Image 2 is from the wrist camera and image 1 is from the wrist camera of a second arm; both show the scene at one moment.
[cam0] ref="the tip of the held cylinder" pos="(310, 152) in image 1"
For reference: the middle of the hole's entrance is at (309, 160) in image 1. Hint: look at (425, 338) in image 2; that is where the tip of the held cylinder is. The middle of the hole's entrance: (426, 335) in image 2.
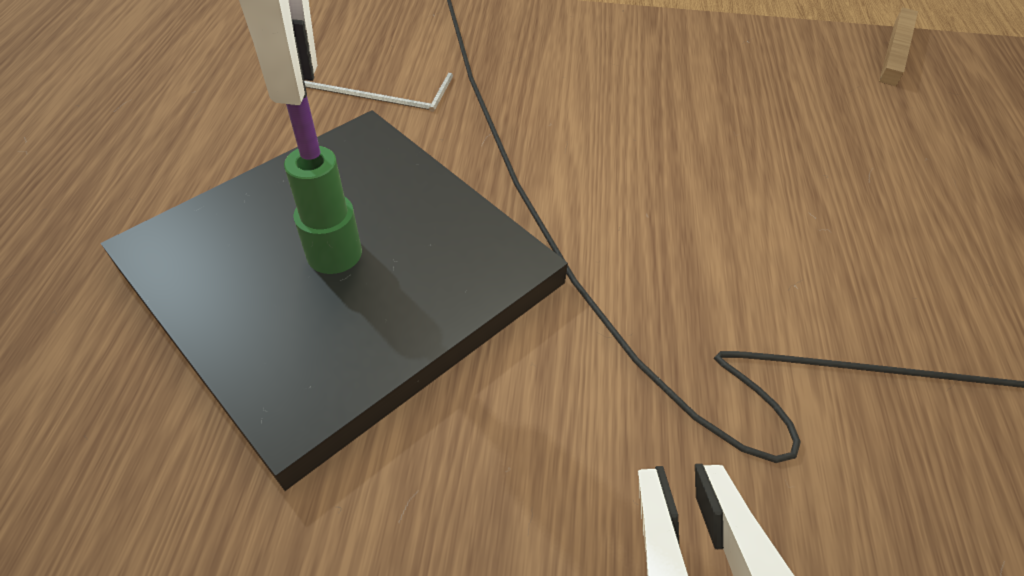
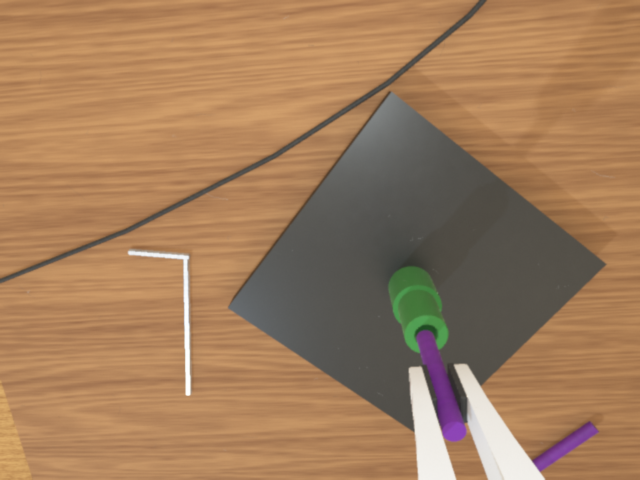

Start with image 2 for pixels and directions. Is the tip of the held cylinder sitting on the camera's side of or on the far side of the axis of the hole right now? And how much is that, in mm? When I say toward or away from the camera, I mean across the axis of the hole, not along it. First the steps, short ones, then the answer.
Image 2: tip at (425, 338), hole at (426, 335)
Image 1: tip at (310, 152), hole at (309, 160)
Let g be the gap along the axis, d the offset away from image 2's camera, and s the offset to the right in image 2
s ≈ -0.8 mm
In image 2 it looks 0.8 mm out along the axis: 0.52 g + 0.86 d = 0.8
In image 1 it looks 2.4 mm out along the axis: 0.78 g + 0.11 d - 0.62 s = 2.4
Solving: g = 2.5 mm, d = -0.6 mm
So: 0.6 mm to the camera's side
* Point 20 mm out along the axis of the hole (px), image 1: (296, 108)
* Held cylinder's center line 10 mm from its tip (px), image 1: (303, 127)
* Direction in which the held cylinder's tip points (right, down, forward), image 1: [-0.03, 0.63, 0.77]
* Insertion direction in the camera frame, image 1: [-0.03, 0.63, 0.78]
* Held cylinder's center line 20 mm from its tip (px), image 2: (434, 369)
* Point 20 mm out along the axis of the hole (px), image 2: (436, 365)
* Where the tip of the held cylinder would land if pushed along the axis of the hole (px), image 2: (424, 334)
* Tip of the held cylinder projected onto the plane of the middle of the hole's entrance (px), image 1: (311, 159)
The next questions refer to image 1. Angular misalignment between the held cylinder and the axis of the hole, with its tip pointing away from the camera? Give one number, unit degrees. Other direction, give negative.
0
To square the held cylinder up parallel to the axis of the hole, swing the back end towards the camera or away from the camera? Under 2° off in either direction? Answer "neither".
neither
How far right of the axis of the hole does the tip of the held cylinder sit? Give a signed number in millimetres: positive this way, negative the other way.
+0.7
